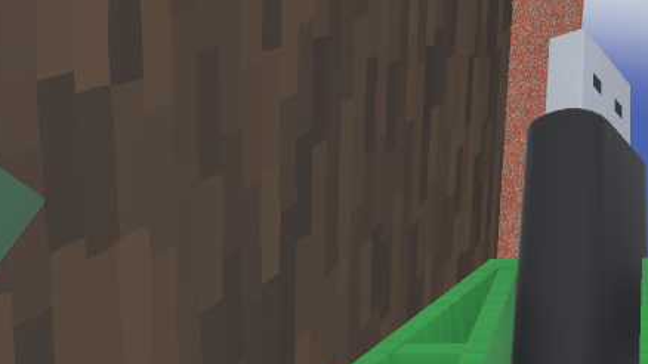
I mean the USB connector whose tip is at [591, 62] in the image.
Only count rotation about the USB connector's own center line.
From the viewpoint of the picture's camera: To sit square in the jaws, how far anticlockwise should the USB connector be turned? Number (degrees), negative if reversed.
-25
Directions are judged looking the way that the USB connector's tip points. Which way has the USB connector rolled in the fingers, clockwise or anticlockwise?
Anticlockwise
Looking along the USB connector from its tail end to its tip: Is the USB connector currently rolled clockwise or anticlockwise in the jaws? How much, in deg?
25° anticlockwise
